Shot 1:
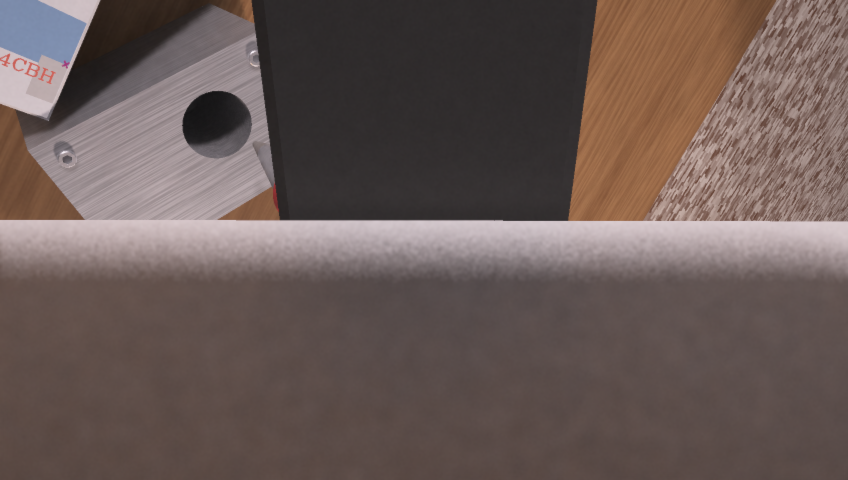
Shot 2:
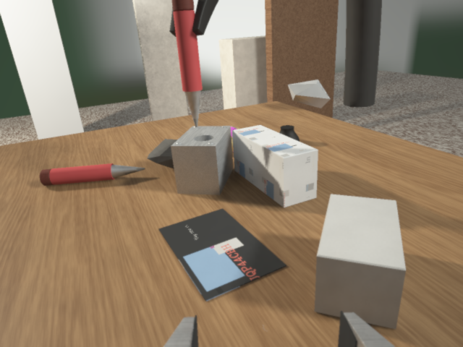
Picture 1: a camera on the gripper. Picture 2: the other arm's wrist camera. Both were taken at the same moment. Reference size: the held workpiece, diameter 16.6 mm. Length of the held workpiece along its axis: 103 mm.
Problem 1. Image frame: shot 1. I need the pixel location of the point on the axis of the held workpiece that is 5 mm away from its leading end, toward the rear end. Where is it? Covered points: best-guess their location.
(263, 150)
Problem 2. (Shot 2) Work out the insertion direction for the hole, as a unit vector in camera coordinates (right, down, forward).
[0.07, 0.92, 0.39]
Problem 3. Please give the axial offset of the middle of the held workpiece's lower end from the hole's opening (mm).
11 mm
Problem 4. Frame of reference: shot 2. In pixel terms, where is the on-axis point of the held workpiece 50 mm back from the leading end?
(190, 68)
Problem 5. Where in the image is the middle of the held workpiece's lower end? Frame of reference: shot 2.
(196, 127)
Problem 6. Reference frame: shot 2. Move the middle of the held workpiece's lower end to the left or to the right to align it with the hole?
Right
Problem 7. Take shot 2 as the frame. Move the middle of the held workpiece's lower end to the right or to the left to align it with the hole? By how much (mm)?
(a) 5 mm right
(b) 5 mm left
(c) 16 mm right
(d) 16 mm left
a
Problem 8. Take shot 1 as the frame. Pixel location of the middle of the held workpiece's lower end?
(255, 144)
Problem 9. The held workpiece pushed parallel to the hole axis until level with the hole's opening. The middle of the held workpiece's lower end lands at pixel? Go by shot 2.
(197, 139)
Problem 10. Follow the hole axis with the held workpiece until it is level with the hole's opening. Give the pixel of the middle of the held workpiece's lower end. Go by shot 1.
(240, 131)
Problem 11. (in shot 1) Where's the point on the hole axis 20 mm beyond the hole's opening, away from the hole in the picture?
(244, 149)
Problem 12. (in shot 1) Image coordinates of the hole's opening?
(218, 125)
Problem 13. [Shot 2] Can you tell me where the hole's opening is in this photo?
(203, 138)
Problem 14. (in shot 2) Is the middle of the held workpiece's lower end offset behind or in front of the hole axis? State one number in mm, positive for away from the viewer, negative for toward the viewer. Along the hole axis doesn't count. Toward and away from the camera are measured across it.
-3
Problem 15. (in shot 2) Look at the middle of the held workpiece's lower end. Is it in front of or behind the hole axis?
In front
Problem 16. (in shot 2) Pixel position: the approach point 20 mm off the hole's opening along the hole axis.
(201, 116)
